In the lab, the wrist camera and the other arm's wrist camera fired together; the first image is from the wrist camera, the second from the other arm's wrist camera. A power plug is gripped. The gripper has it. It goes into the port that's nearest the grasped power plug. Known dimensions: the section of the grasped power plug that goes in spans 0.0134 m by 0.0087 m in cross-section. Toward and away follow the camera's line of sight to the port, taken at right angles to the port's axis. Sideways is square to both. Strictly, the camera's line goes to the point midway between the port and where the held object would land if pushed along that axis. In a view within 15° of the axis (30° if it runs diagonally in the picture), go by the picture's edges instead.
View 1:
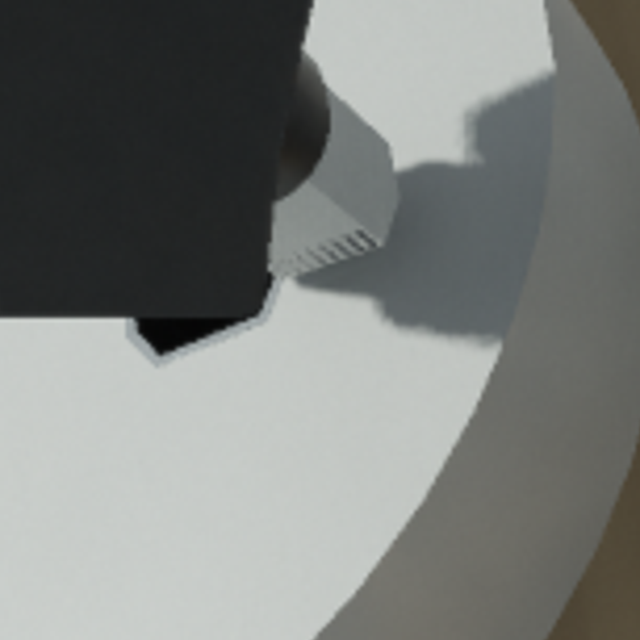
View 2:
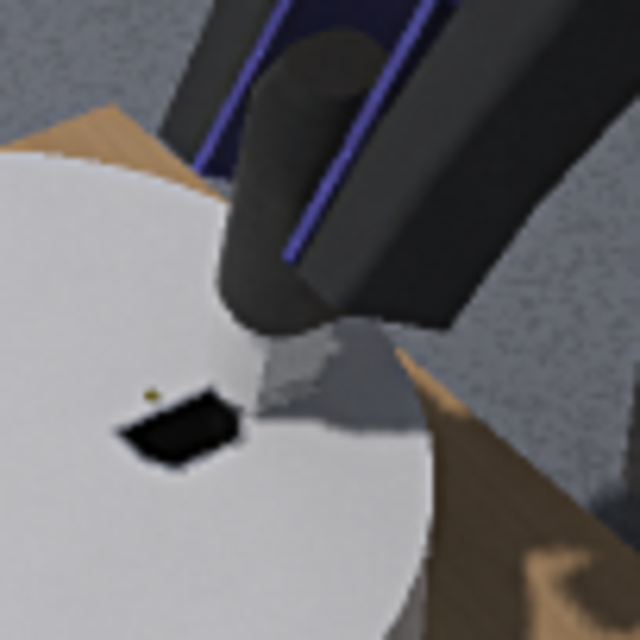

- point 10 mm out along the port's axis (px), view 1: x=144, y=233
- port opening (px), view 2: x=186, y=431

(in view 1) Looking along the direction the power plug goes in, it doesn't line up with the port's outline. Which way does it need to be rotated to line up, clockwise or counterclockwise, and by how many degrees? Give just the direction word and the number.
counterclockwise 4
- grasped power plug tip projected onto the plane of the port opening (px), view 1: x=337, y=230
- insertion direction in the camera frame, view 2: [0.07, 0.83, 0.55]
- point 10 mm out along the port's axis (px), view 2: x=186, y=371
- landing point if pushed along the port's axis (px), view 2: x=266, y=389
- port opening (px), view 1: x=204, y=293
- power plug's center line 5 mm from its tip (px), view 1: x=299, y=195
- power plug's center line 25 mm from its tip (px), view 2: x=296, y=247
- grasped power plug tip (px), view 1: x=325, y=217

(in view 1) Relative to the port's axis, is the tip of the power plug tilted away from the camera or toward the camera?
away
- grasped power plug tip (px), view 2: x=266, y=377
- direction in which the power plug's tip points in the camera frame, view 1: [0.52, 0.31, 0.79]
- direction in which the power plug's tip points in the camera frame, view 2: [-0.03, 0.71, 0.70]
